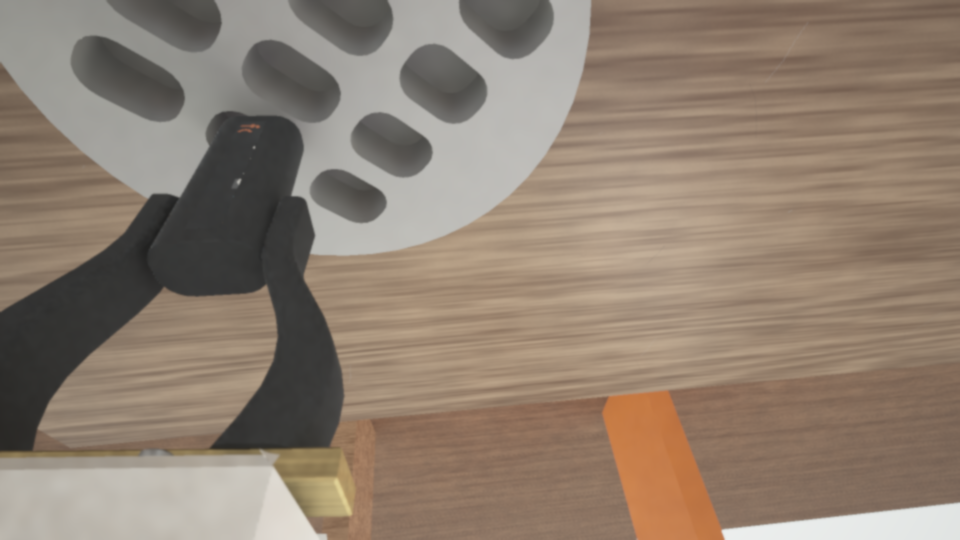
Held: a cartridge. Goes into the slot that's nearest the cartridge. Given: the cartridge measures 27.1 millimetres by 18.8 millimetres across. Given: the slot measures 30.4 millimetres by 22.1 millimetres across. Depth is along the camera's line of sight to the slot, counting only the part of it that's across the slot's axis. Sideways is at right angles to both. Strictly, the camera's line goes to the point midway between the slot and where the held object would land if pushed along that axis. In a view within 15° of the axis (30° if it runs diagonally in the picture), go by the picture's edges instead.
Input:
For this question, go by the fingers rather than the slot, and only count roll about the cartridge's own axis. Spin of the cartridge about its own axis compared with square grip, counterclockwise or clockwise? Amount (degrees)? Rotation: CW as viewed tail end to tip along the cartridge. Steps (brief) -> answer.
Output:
Across its tip, its midline runs from [224, 141] to [301, 139]
Square in the fingers, that would run from [224, 140] to [301, 139]
So it's rolled about 0°
Final answer: 0 degrees

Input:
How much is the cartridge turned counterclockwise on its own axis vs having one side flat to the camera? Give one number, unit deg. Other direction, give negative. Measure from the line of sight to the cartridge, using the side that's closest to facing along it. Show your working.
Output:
Across its tip, its midline runs from [224, 141] to [301, 139]
Square to the camera, that would run from [224, 122] to [299, 156]
So it's rolled about 32° counterclockwise
Final answer: +32

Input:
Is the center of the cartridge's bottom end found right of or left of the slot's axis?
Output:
Right

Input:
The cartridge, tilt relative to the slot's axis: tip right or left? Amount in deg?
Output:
2 degrees right

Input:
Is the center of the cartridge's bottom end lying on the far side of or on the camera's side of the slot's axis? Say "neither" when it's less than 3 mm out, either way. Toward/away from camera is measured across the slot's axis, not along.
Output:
Camera's side

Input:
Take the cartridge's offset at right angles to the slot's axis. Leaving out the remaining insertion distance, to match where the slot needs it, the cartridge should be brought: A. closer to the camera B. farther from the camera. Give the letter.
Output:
B

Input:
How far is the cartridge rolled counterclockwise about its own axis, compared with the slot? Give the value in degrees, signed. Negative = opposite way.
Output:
+39

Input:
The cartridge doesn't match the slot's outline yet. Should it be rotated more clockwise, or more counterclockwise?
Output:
It should be rotated more clockwise.

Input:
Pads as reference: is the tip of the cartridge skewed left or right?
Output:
Left

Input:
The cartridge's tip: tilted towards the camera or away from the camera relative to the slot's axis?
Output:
Away
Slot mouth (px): [252, 146]
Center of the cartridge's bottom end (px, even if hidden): [263, 140]
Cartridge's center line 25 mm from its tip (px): [248, 177]
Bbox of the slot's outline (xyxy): [205, 111, 297, 178]
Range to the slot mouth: 19.9 cm
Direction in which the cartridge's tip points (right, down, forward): [-0.13, -0.67, 0.73]
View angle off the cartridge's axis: 31 degrees
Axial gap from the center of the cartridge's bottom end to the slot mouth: 1.3 mm
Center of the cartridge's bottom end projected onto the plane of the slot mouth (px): [264, 138]
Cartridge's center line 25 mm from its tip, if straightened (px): [248, 184]
